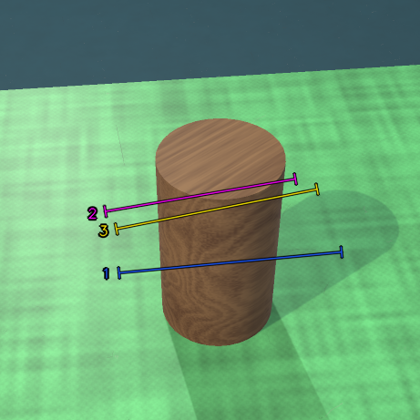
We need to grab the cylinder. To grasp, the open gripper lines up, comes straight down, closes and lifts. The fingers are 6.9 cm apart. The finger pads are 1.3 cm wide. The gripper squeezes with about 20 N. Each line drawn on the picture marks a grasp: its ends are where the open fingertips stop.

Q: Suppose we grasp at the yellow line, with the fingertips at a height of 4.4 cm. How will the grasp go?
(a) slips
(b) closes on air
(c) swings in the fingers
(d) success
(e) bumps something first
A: d
